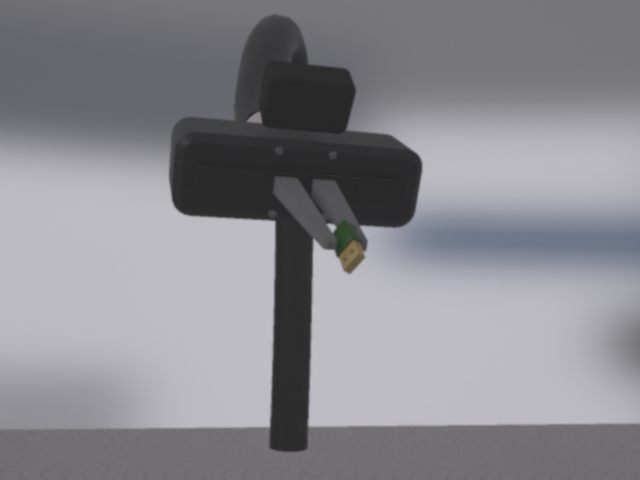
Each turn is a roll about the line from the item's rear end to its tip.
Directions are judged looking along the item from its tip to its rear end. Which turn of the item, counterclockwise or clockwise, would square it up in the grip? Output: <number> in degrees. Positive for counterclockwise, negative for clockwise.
+28
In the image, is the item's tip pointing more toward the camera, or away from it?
Toward
